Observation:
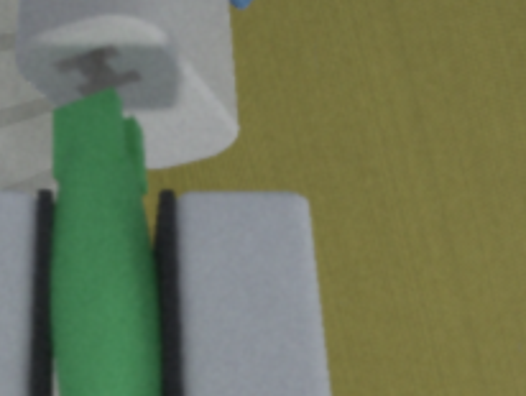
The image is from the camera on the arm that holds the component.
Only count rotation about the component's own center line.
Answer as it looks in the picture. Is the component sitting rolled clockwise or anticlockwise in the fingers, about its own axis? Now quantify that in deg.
27.3 degrees anticlockwise
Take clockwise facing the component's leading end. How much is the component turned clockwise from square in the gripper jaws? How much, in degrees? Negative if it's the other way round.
27.3
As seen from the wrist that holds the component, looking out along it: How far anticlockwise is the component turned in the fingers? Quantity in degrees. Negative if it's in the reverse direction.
27.3
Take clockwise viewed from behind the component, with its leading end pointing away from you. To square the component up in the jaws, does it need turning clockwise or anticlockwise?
Clockwise
